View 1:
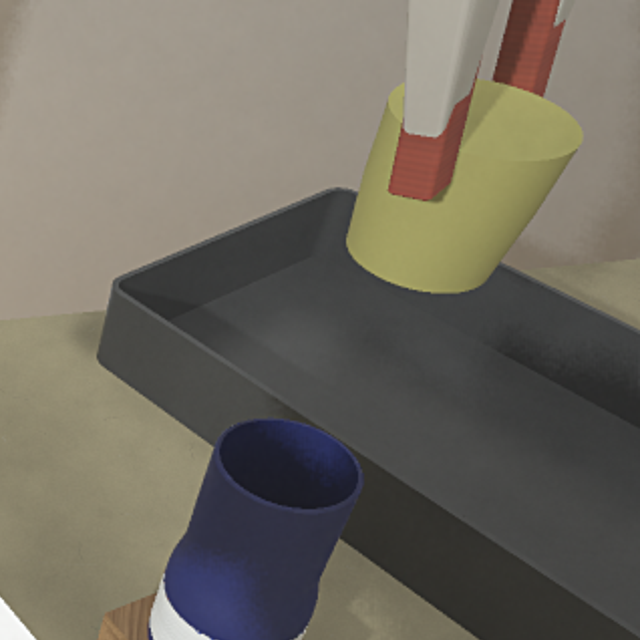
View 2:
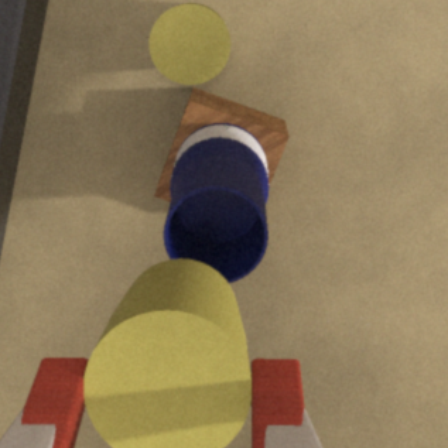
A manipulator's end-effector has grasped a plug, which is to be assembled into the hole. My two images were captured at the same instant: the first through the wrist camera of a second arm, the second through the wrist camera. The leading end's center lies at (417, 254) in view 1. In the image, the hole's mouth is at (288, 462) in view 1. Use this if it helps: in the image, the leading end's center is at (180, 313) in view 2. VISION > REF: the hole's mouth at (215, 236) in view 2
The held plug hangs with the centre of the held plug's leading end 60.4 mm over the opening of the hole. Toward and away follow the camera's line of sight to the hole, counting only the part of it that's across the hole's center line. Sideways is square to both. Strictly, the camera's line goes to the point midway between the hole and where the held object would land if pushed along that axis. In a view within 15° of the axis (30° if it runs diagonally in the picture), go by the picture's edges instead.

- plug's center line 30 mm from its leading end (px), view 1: (480, 122)
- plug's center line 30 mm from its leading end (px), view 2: (168, 386)
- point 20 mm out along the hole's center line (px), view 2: (213, 264)
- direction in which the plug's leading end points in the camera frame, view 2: [0.00, -0.12, 0.99]
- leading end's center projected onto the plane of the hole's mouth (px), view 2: (195, 216)
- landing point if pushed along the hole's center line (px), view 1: (327, 462)
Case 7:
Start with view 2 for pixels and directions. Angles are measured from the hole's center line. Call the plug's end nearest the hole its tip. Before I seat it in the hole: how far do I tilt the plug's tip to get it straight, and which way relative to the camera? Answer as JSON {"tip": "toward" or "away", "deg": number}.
{"tip": "toward", "deg": 2}
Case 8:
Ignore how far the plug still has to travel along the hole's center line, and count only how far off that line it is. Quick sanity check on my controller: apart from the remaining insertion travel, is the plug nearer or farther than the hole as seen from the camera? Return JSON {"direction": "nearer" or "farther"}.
{"direction": "nearer"}
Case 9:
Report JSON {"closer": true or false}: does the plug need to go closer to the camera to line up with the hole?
{"closer": false}
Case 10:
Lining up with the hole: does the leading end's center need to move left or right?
right
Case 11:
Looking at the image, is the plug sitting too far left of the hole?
Yes
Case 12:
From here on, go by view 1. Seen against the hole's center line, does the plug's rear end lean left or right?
right
